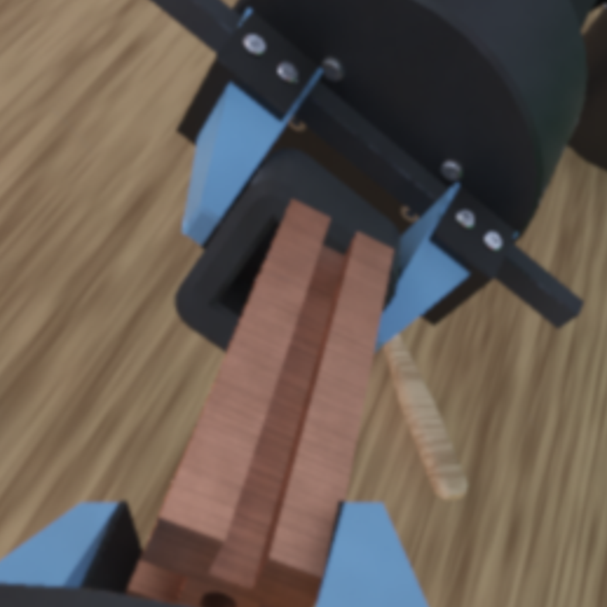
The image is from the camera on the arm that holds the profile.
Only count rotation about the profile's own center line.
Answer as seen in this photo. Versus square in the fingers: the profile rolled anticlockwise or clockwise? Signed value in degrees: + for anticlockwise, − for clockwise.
-29
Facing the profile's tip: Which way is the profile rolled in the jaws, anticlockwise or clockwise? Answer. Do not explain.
Anticlockwise
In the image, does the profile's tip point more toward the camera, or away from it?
Away
